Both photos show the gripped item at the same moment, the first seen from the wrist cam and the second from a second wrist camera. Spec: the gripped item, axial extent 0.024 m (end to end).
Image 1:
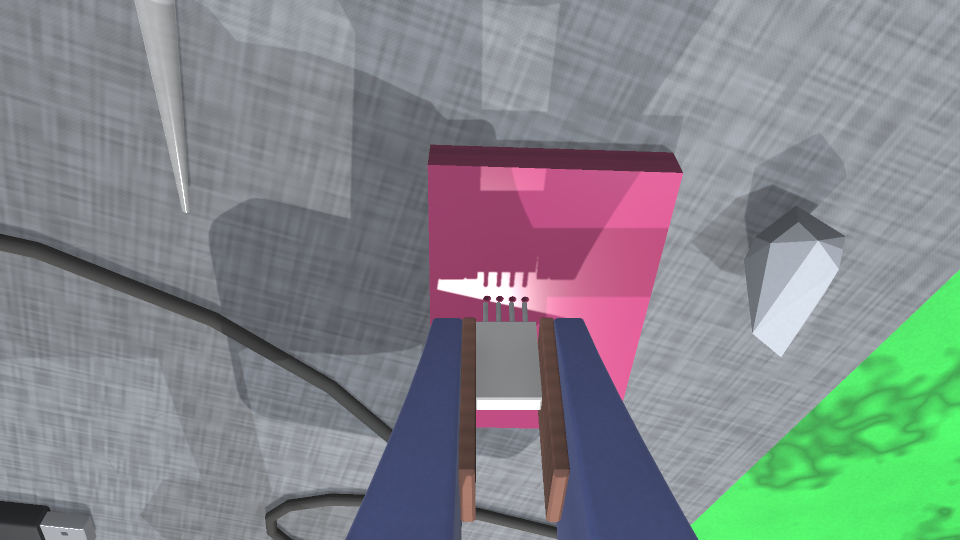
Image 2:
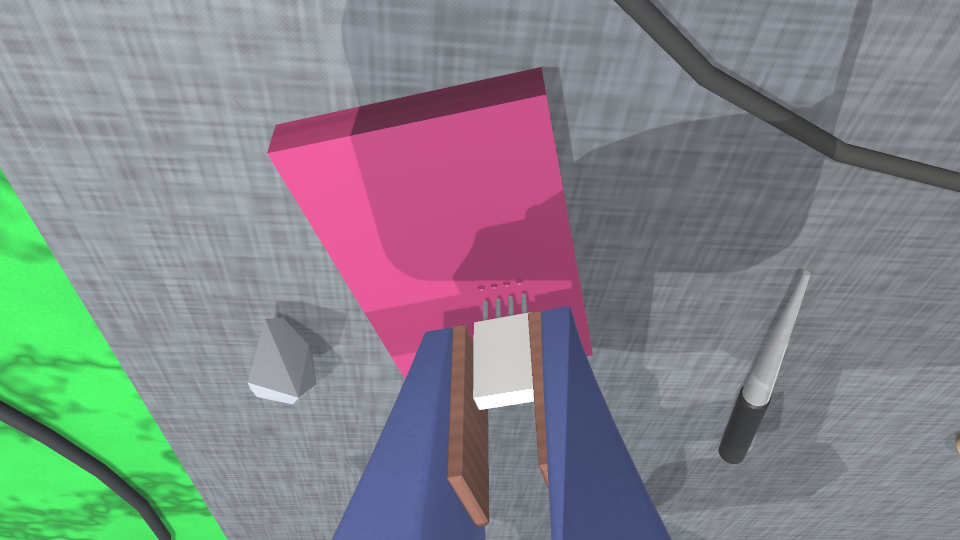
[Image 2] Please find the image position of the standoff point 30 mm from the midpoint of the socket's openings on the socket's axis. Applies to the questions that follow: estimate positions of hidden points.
(508, 424)

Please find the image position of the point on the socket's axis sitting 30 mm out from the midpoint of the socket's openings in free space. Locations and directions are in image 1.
(511, 419)

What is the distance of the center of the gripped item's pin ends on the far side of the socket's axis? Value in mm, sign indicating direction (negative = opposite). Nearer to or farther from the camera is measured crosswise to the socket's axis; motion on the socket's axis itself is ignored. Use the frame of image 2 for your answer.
1.1

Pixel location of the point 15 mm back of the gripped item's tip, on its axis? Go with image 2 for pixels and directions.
(506, 359)

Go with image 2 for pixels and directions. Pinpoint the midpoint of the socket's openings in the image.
(500, 284)

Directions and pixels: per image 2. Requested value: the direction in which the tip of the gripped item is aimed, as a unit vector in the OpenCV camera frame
[0.00, -0.69, 0.72]

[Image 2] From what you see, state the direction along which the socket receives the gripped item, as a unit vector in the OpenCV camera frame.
[-0.02, -0.75, 0.66]

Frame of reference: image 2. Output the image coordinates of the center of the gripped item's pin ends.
(504, 298)

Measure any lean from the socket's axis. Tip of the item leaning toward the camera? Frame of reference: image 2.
No

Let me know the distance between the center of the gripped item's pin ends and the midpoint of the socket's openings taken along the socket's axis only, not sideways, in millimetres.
2.7

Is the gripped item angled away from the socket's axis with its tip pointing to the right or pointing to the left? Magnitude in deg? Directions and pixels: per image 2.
1° right

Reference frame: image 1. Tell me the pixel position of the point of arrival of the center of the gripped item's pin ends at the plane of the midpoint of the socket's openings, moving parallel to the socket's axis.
(504, 294)

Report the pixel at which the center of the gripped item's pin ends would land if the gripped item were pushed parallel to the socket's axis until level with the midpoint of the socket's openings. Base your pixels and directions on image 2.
(503, 288)

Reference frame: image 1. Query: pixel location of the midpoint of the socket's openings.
(506, 299)

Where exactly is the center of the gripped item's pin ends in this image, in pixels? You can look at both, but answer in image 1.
(504, 303)

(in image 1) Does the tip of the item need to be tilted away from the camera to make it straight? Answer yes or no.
yes

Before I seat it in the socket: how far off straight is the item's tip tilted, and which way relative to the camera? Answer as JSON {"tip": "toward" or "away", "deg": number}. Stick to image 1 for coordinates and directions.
{"tip": "toward", "deg": 5}

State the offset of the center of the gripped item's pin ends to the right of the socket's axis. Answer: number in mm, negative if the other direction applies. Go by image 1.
-0.3

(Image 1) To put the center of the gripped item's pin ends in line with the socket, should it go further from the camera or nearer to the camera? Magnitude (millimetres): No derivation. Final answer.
1.2 mm further

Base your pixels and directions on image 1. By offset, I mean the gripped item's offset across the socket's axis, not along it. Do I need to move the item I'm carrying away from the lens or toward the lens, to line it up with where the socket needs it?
I need to move it away from the lens.
